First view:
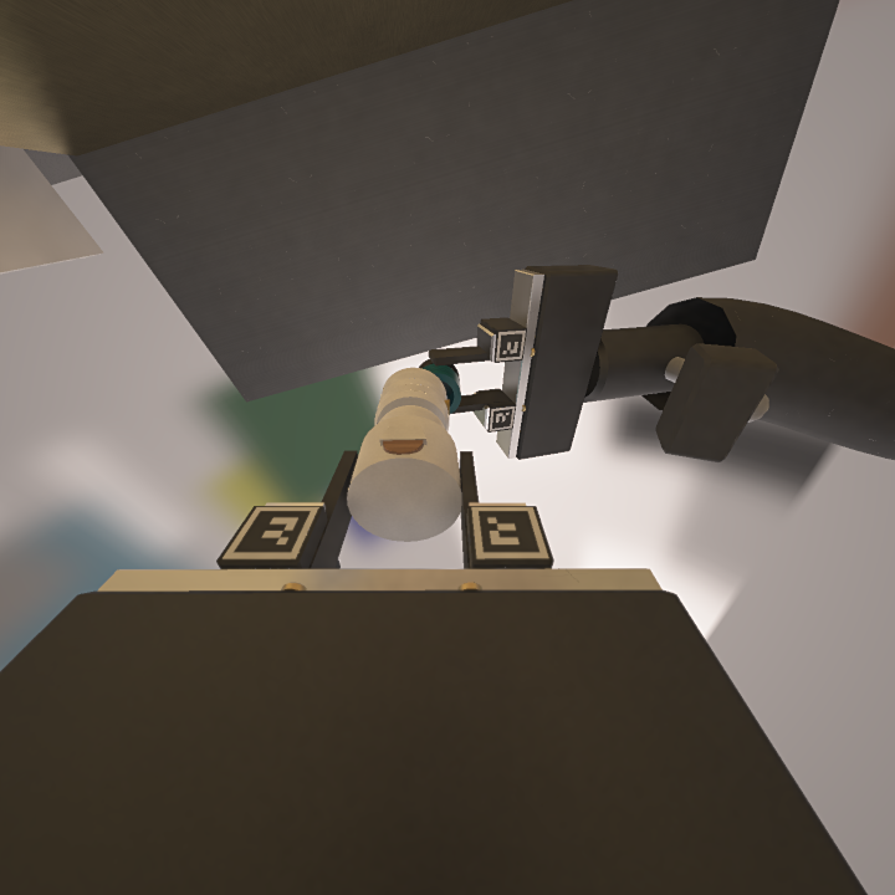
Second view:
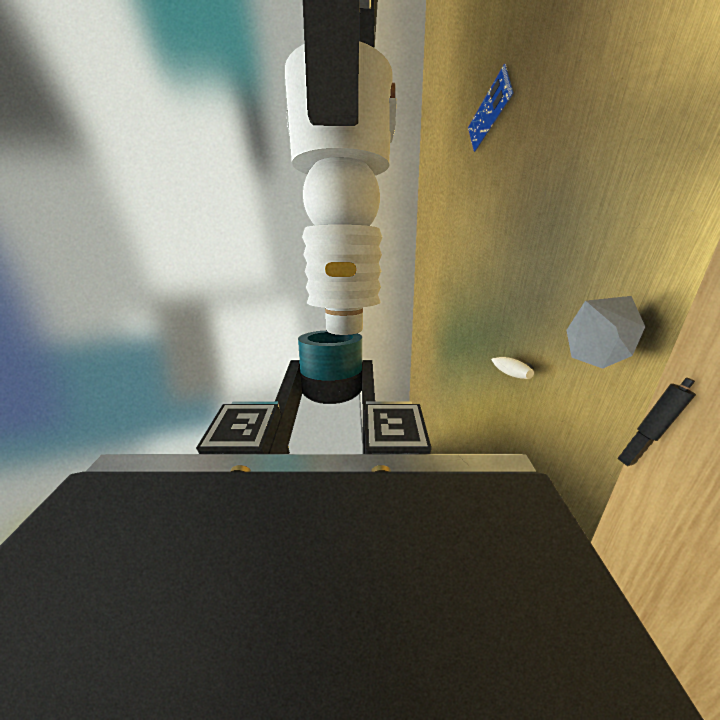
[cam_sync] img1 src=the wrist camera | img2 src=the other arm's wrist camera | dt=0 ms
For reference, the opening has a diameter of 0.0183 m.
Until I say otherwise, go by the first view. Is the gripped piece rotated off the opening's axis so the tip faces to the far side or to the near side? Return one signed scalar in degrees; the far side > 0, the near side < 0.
0
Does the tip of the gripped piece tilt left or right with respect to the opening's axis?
left
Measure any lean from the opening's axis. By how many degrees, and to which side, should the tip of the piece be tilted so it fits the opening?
2° to the right
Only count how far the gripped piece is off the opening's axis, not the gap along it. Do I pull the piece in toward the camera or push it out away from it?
Push it out away from the camera, 3.7 mm.
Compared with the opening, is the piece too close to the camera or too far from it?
Too close
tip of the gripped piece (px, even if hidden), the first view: (415, 387)
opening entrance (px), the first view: (436, 396)
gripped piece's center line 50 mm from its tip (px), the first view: (410, 442)
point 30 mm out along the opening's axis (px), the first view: (435, 426)
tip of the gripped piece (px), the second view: (344, 330)
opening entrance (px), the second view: (330, 337)
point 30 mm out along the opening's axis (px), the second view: (327, 256)
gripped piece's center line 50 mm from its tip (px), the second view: (341, 198)
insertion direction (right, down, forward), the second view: [0.00, 0.94, 0.33]
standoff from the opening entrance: 0.5 mm
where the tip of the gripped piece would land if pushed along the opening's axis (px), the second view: (344, 331)
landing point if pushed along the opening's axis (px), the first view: (415, 387)
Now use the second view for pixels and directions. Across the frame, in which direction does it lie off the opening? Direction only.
right
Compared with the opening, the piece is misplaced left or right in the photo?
Right
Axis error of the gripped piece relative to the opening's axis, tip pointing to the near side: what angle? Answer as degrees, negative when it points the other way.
-2
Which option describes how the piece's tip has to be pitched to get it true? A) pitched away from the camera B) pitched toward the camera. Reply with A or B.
B
